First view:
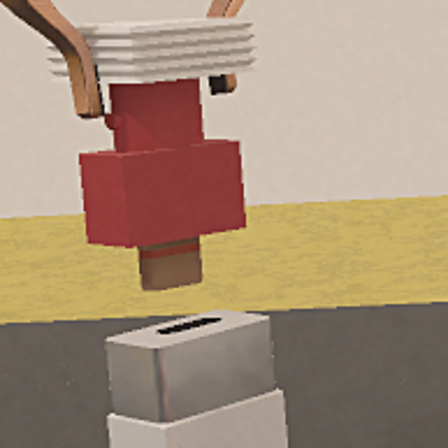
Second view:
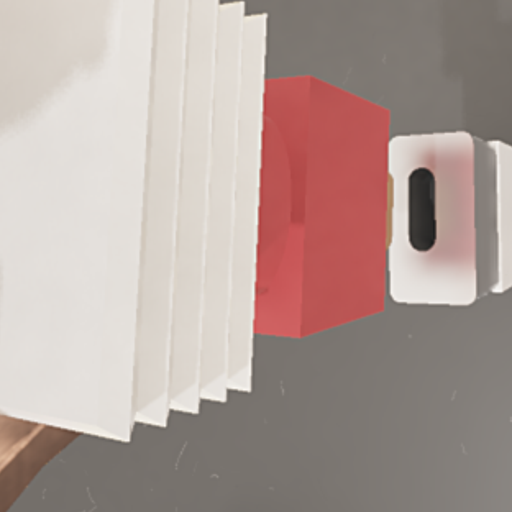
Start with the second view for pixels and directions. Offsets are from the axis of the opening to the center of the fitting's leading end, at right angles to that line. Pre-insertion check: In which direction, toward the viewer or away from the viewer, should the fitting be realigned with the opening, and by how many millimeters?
Toward the viewer, 6 mm
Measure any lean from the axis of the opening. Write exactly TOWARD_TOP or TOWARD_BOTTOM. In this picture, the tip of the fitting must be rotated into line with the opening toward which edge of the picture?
TOWARD_TOP
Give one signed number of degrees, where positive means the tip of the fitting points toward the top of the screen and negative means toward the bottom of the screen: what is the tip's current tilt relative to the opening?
-2
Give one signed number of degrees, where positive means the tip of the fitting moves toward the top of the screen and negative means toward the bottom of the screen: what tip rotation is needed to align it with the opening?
2
